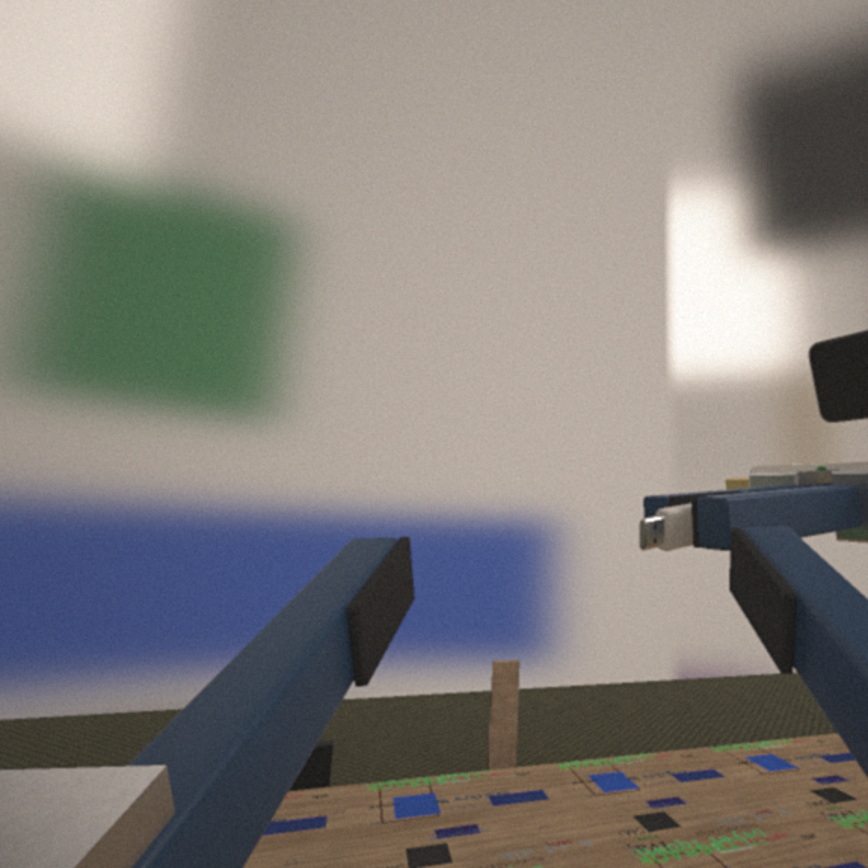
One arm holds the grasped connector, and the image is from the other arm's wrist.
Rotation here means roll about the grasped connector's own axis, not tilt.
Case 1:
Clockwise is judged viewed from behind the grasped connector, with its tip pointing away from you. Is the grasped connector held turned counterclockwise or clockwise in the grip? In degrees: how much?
counterclockwise, 8.5°
